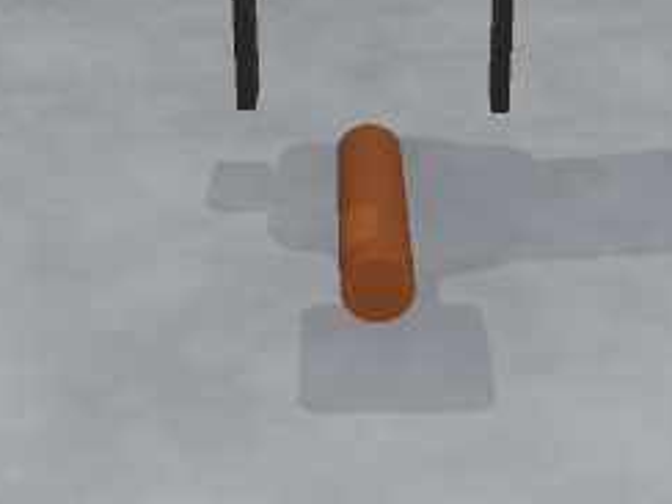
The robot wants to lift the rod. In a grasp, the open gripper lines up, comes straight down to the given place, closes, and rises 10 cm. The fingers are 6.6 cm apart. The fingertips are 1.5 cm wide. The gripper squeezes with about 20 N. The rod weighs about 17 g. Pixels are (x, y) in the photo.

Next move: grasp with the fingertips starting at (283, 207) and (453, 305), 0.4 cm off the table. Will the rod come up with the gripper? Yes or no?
Yes
